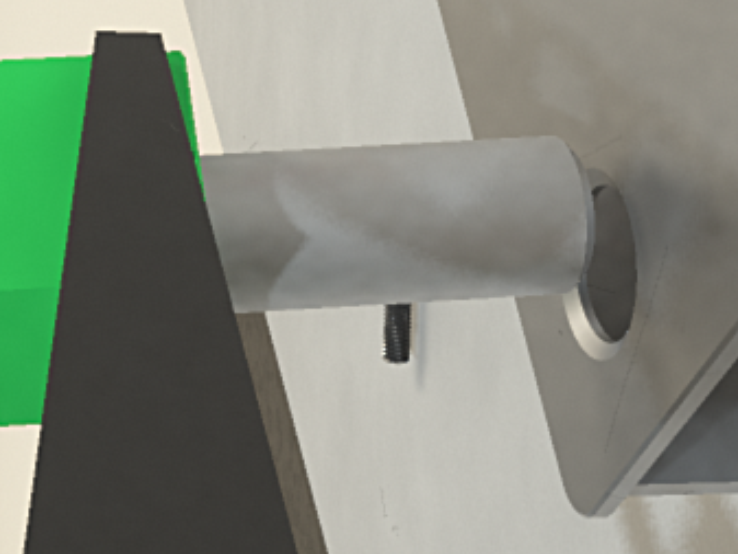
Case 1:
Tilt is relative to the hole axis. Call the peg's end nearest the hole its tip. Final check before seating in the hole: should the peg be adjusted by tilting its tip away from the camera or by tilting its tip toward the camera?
It should be adjusted by tilting its tip 2° away from the camera.
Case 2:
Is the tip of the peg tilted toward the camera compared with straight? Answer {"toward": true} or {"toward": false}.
{"toward": true}
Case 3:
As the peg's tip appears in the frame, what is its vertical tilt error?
Tip tilted up
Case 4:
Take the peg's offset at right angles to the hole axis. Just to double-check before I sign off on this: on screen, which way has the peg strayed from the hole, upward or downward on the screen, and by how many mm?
Upward, 5 mm
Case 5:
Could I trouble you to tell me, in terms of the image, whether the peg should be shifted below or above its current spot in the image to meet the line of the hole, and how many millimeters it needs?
Below, 5 mm
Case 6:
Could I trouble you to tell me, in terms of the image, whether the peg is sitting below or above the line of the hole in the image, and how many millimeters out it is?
Above, 5 mm
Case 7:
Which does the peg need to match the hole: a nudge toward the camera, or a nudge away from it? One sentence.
It needs a nudge away from the camera.
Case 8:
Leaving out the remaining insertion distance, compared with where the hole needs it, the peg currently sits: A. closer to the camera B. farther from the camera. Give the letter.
A
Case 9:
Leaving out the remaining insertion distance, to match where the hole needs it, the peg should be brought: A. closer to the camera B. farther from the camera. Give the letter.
B
